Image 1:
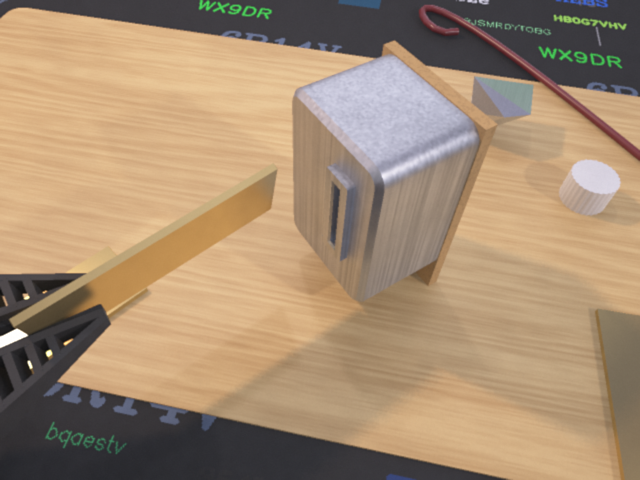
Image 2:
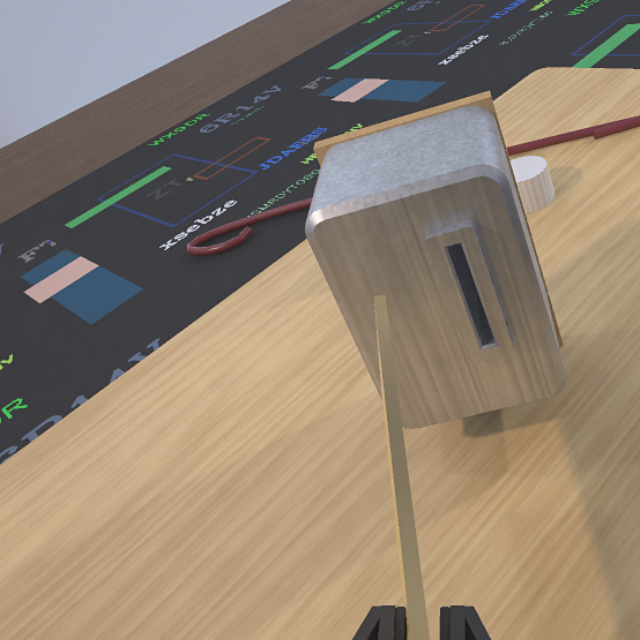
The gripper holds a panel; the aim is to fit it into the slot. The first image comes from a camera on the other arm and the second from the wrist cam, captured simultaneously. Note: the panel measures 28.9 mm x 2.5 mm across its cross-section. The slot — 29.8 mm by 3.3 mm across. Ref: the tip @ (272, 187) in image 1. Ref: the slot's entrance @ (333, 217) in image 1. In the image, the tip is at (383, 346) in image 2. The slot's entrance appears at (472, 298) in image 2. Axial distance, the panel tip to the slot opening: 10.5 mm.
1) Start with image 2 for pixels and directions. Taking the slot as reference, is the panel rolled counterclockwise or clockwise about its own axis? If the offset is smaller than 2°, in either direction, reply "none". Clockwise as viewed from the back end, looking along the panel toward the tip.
Clockwise
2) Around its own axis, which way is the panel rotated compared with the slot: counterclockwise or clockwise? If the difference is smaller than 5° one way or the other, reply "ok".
Clockwise
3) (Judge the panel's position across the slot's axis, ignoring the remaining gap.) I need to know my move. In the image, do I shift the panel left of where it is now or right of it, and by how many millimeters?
Right of it, 20 mm
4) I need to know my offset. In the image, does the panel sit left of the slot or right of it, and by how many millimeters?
Left of it, 20 mm
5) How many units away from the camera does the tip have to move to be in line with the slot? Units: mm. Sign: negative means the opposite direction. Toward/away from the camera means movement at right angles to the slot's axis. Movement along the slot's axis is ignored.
-6
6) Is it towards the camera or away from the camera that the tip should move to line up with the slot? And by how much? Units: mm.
Towards, 6 mm
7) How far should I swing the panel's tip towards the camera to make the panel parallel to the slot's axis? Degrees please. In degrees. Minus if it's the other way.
-1.5
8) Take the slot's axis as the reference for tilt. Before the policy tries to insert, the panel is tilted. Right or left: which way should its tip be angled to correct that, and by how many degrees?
Right, 7.0 degrees
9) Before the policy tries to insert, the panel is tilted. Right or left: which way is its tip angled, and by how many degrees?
Left, 7.0 degrees
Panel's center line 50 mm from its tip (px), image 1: (139, 268)
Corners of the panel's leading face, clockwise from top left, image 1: (273, 162), (278, 168), (271, 208), (267, 203)
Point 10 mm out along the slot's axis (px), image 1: (307, 230)
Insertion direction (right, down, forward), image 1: [0.84, -0.42, 0.35]
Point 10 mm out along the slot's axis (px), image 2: (474, 324)
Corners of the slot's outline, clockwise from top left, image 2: (446, 248), (461, 244), (495, 344), (482, 347)
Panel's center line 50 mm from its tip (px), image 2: (405, 540)
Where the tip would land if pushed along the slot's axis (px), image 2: (385, 318)
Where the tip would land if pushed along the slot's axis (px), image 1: (299, 175)
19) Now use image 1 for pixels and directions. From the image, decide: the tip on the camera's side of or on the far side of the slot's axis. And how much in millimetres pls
Far side, 12 mm
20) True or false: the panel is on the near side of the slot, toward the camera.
False
